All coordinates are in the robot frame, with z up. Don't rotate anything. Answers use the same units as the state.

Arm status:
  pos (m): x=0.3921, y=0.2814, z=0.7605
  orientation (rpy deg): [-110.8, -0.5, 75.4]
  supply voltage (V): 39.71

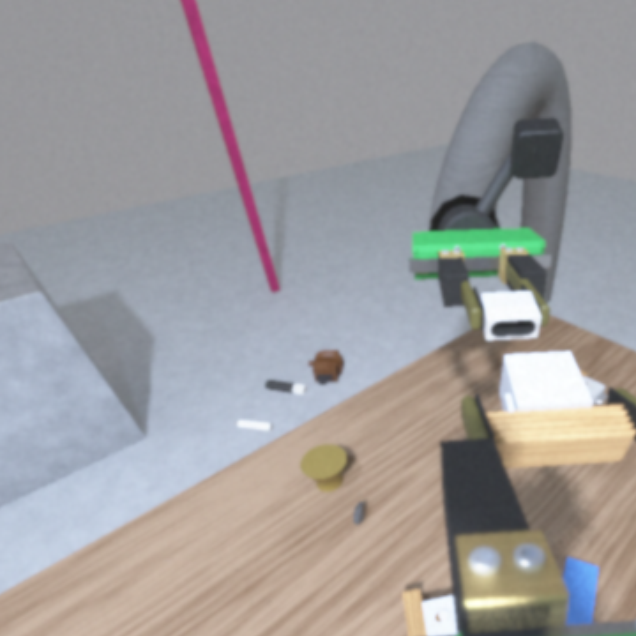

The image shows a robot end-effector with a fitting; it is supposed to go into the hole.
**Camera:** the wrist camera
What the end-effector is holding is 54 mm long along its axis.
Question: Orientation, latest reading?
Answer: [-110.8, -0.5, 75.4]
